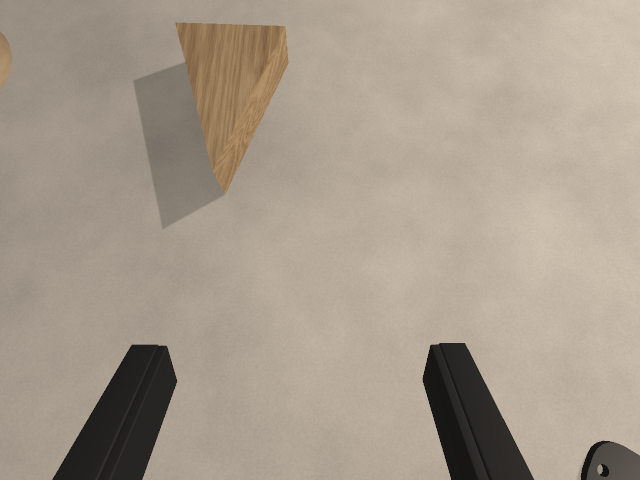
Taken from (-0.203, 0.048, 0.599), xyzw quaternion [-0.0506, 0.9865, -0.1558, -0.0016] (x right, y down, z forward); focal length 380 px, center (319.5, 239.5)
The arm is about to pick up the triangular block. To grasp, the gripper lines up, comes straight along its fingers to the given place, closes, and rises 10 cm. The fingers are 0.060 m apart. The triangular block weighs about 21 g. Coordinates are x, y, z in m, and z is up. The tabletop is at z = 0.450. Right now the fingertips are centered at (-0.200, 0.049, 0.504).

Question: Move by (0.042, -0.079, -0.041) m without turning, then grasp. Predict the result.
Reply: It's held firmly, and lifts cleanly.

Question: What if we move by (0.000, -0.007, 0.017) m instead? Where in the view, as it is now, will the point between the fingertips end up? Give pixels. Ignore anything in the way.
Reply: (301, 327)

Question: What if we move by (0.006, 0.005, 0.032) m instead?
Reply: (251, 392)

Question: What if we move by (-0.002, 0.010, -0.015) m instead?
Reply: (304, 400)
